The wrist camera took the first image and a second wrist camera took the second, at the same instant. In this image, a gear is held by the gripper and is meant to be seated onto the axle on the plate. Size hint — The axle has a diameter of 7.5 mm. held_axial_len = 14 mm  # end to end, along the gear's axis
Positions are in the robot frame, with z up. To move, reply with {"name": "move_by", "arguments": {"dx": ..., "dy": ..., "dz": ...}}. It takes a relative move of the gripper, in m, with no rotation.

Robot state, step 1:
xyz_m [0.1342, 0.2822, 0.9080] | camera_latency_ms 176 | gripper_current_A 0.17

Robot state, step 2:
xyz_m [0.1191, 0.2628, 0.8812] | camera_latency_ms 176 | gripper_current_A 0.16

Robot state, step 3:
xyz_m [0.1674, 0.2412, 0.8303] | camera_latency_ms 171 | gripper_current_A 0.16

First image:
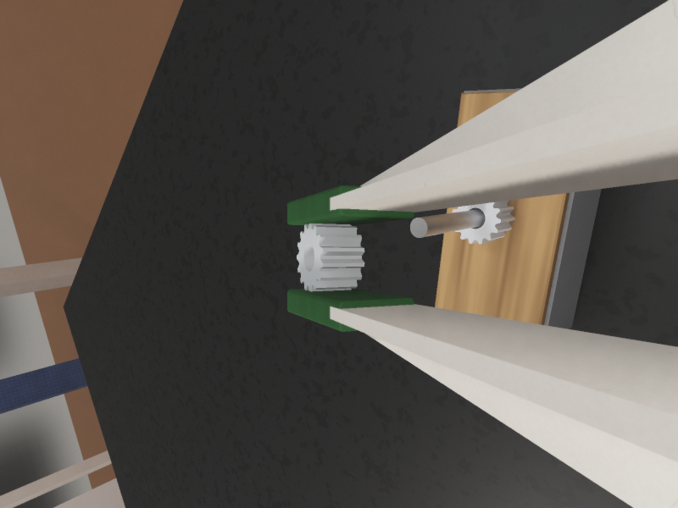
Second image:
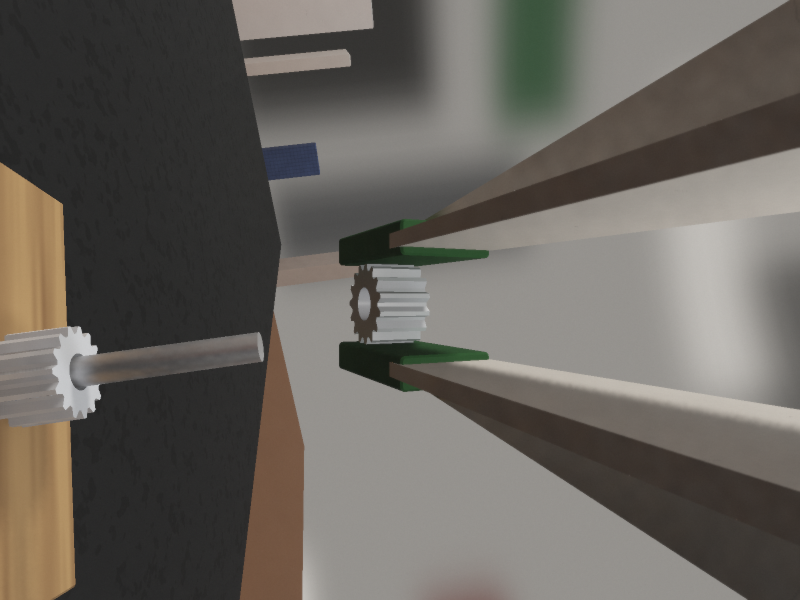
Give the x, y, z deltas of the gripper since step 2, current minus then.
[0.0483, -0.0216, -0.0509]

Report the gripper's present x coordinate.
0.1674 m

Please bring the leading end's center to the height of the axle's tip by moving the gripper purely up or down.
{"name": "move_by", "arguments": {"dx": 0.0000, "dy": 0.0000, "dz": -0.0274}}
